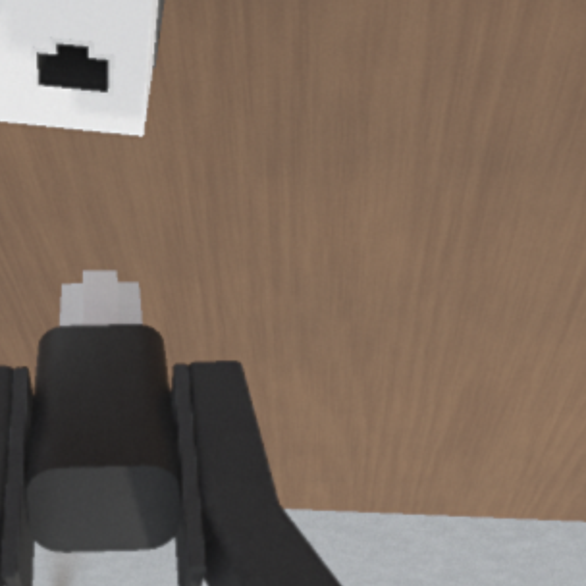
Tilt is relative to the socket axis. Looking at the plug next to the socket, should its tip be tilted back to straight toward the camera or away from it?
Its tip should be tilted back toward the camera.
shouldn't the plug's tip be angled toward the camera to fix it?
yes
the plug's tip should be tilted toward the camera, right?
yes
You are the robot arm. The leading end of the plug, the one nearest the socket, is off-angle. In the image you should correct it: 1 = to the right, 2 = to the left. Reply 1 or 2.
1
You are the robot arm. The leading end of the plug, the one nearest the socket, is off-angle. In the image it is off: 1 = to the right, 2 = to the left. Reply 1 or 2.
2
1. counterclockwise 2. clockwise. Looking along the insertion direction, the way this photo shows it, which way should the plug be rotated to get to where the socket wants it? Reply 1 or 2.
2
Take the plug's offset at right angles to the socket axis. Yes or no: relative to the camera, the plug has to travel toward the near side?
Yes
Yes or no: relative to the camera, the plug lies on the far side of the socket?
Yes
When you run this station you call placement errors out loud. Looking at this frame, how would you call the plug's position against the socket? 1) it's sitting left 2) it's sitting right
2
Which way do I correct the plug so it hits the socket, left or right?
left
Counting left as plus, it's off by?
-11.3 mm
